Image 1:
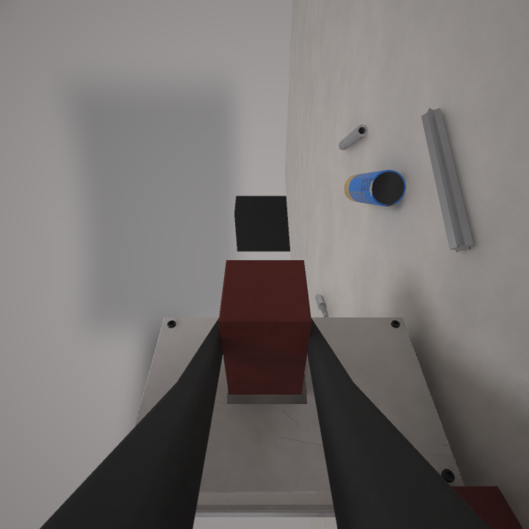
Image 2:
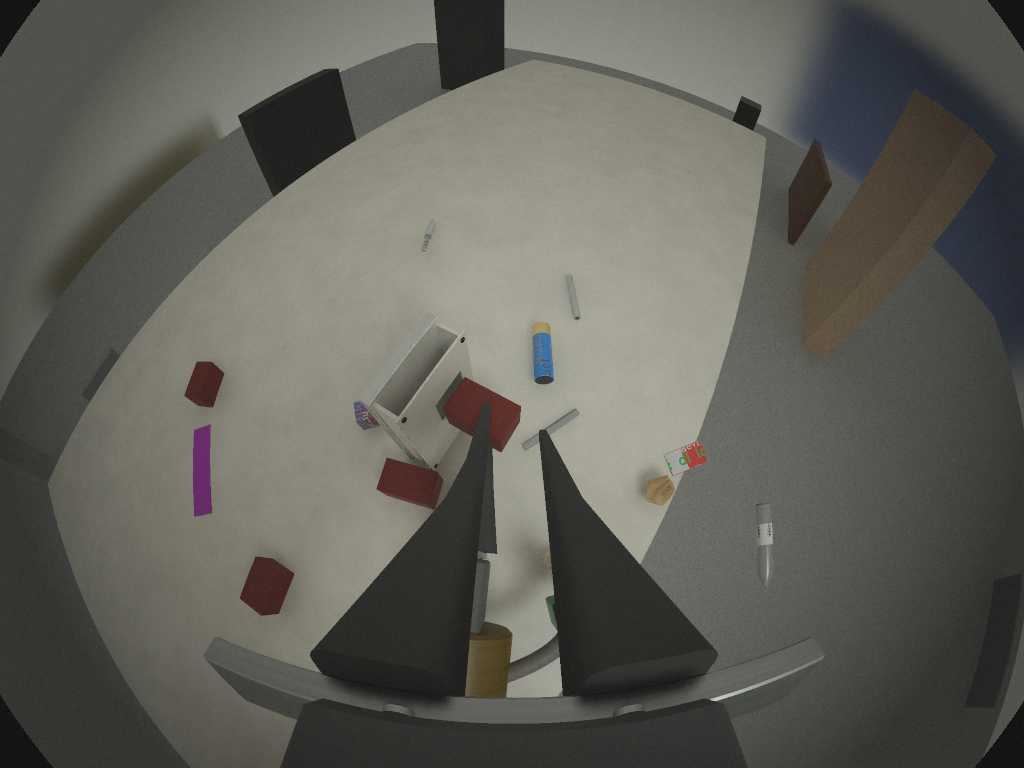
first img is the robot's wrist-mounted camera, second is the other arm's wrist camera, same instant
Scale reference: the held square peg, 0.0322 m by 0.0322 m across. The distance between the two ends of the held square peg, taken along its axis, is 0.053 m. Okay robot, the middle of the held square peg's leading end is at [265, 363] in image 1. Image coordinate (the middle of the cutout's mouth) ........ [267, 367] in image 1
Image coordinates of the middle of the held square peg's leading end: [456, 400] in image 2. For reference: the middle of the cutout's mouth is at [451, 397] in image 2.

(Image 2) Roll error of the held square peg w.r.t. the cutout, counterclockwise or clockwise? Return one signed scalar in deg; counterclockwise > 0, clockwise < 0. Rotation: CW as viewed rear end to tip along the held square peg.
0
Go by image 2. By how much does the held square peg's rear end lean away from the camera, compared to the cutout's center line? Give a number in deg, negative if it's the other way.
0
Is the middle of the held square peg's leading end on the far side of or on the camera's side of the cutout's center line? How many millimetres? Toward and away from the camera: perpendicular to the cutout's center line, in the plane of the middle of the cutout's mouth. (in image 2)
1.2 mm to the camera's side
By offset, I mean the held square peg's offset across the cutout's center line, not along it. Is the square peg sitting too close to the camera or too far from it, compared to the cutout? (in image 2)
Too close
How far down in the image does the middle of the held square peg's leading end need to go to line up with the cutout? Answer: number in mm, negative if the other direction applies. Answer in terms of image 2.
-0.6
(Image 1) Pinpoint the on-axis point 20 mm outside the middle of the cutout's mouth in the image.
[267, 343]
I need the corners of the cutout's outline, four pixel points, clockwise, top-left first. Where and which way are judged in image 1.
[232, 337], [301, 337], [307, 404], [226, 404]
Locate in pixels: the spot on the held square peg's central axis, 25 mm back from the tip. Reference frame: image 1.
[265, 331]
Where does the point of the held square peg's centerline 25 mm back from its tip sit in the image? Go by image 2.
[481, 414]
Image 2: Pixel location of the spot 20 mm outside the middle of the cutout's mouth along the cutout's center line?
[471, 408]
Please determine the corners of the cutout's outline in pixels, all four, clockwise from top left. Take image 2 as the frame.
[460, 369], [465, 389], [442, 422], [435, 405]
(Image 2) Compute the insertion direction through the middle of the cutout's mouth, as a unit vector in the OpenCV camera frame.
[-0.87, -0.44, 0.22]
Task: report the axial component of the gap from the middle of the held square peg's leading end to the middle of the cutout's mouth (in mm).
5.4
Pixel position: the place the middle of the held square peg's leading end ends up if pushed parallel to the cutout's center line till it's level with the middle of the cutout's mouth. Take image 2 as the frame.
[450, 397]
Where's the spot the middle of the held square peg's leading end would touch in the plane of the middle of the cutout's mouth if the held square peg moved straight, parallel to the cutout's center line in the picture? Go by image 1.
[265, 369]
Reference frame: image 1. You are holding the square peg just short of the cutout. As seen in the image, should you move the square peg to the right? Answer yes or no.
Yes
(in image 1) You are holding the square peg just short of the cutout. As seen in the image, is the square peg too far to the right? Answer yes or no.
No
